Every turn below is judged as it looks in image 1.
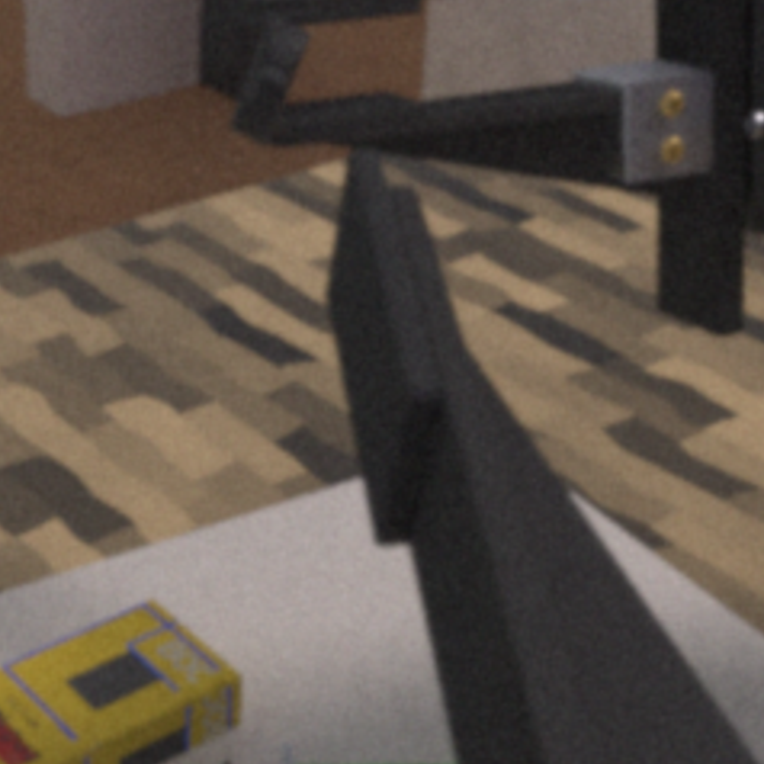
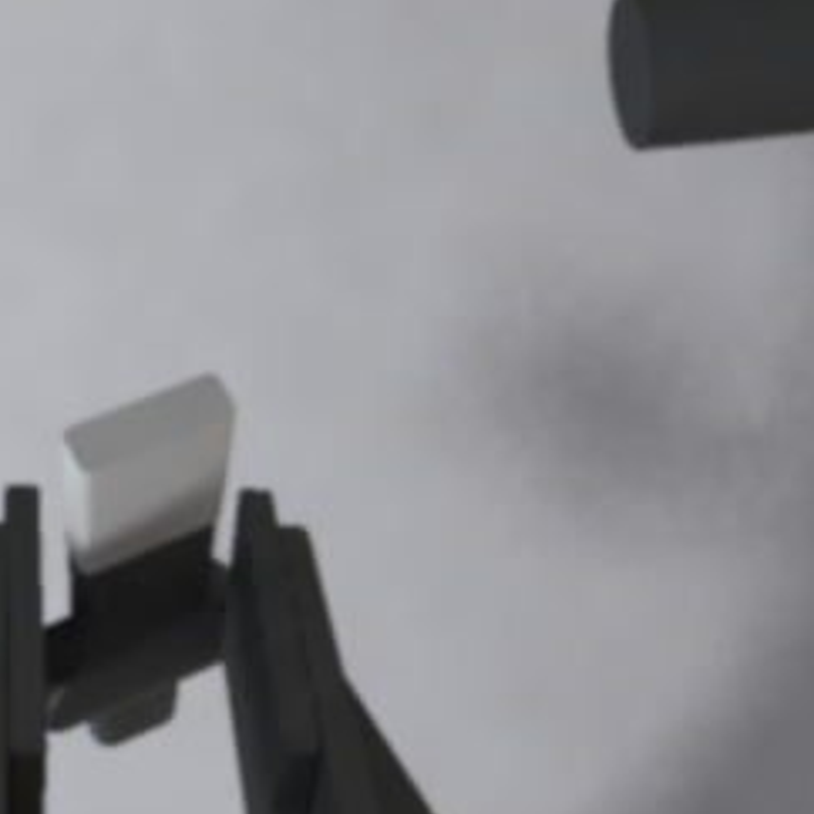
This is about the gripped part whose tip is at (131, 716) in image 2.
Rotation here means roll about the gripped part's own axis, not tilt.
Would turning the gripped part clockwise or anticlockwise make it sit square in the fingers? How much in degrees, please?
anticlockwise, 24.2°
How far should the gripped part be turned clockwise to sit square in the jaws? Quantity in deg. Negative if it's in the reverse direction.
-24.2
